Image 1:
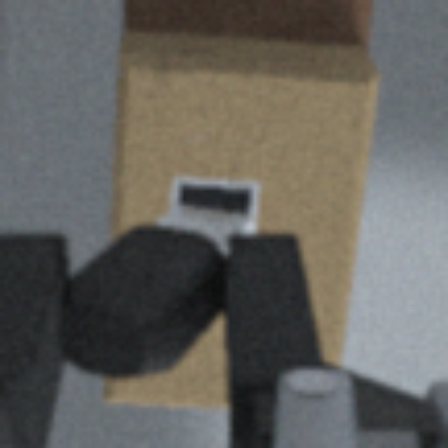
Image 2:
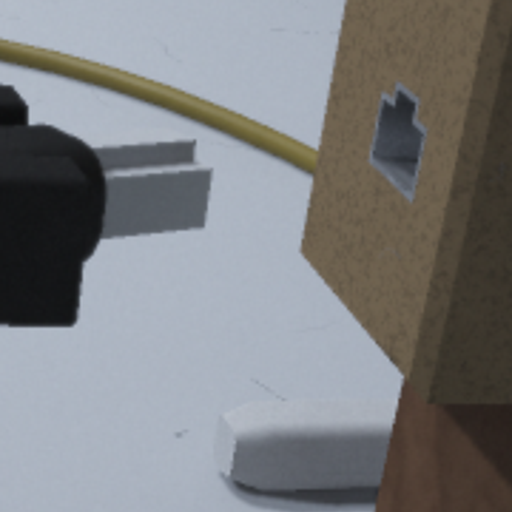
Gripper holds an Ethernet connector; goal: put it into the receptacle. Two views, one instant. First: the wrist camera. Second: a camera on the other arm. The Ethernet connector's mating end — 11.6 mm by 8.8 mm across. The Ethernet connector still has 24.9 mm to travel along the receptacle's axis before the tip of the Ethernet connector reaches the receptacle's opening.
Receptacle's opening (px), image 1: (214, 205)
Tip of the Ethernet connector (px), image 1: (215, 233)
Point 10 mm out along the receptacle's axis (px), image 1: (215, 228)
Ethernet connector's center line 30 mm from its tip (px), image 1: (124, 319)
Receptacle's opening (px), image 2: (397, 145)
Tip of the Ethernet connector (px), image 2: (177, 182)
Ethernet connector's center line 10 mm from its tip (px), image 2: (102, 189)
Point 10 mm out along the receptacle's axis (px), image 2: (312, 142)
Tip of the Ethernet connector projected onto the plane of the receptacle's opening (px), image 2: (390, 189)
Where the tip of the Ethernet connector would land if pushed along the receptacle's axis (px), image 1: (213, 176)

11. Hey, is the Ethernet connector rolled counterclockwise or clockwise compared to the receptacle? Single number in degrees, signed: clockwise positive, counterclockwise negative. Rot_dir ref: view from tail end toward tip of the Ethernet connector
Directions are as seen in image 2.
-4

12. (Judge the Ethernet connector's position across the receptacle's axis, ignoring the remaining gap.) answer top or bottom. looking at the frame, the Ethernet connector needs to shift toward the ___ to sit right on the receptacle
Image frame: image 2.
top

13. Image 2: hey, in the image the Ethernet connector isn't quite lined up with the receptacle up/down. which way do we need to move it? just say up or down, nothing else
up

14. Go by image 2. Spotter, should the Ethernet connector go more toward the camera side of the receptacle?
Yes

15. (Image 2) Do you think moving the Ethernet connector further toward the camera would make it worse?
No

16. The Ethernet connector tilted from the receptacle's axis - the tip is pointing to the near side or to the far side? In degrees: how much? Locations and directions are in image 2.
Far side, 21°

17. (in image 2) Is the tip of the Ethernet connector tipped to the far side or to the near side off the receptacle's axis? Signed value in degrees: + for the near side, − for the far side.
-21
